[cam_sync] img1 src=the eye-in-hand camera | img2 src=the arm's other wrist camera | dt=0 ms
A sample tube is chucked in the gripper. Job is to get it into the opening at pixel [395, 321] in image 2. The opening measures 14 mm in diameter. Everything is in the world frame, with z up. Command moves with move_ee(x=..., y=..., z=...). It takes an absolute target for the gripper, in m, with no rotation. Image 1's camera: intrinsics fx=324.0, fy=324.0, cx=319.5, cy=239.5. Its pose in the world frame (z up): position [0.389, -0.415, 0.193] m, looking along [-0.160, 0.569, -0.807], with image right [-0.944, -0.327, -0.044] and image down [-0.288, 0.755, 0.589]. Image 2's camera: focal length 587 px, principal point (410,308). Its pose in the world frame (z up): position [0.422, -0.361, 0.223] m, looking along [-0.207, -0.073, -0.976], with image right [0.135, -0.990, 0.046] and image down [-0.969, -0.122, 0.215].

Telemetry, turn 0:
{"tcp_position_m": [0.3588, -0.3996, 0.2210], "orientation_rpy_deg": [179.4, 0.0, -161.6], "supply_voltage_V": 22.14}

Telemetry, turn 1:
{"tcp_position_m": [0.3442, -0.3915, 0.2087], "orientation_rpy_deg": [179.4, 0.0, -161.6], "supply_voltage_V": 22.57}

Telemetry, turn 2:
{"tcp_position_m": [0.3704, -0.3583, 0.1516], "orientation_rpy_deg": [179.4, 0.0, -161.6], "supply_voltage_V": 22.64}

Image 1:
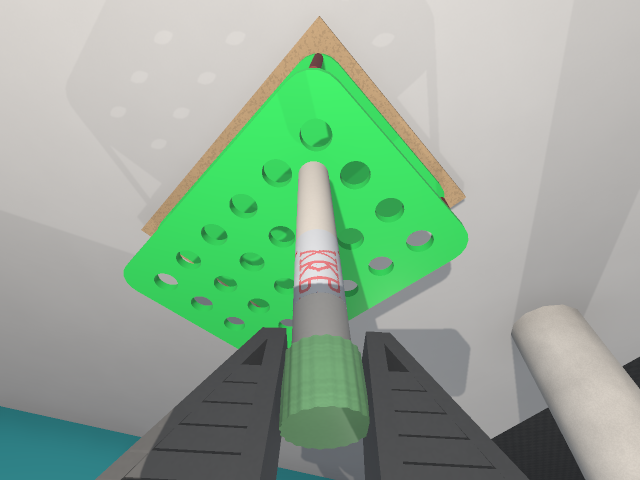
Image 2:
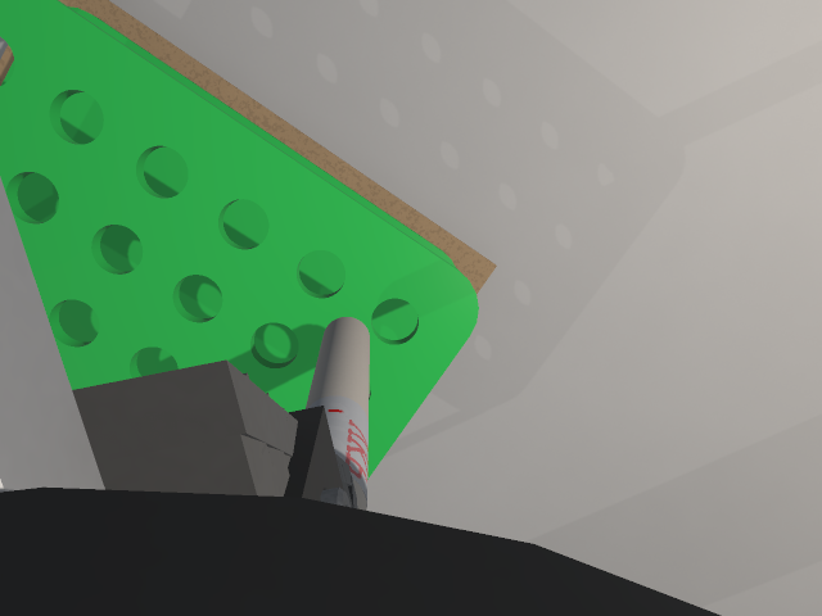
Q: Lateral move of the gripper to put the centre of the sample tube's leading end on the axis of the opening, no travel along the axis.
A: move_ee(x=0.3742, y=-0.3714, z=0.1516)
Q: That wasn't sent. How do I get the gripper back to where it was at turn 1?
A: move_ee(x=0.3442, y=-0.3915, z=0.2087)
